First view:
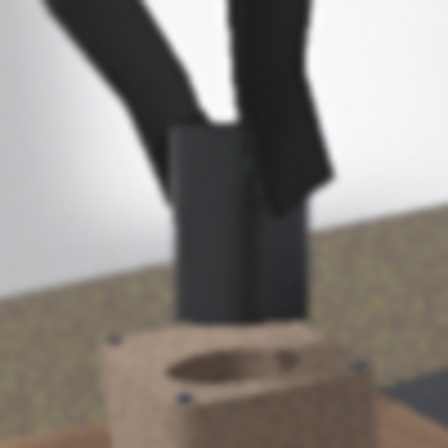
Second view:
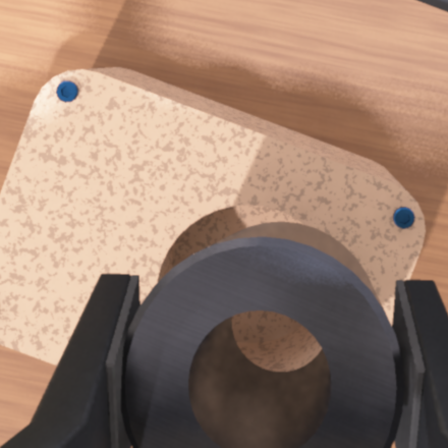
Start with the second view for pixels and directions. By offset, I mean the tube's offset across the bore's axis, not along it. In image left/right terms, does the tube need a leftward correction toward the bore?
Yes

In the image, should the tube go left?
Yes

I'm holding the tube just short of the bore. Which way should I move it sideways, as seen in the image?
Left.

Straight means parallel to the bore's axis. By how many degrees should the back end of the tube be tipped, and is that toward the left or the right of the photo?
4°, toward the right.

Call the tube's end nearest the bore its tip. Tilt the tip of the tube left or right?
Left

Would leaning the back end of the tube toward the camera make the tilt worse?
Yes

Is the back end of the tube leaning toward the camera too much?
Yes

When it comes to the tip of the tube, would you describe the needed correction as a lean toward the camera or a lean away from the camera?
Toward
